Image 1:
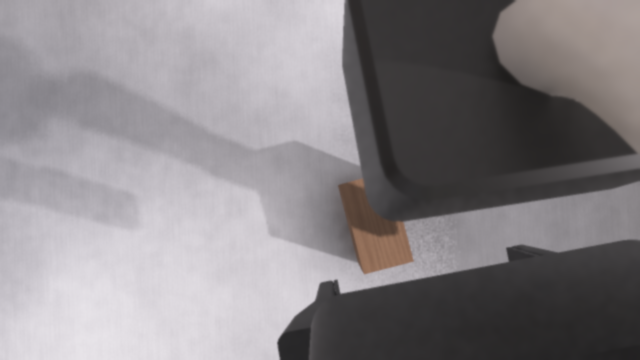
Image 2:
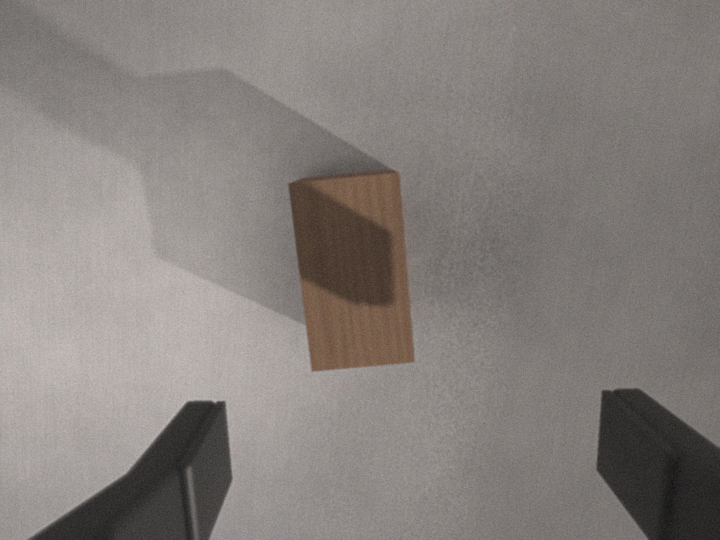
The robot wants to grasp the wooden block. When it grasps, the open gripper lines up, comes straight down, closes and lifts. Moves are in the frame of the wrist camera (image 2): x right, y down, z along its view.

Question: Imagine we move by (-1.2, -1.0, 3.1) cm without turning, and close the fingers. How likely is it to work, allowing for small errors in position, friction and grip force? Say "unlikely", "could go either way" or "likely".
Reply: unlikely

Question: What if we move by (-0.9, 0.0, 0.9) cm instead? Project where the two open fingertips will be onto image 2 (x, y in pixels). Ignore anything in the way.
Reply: (200, 428) and (541, 418)

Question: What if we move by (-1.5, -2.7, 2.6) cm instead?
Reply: (200, 312) and (501, 303)
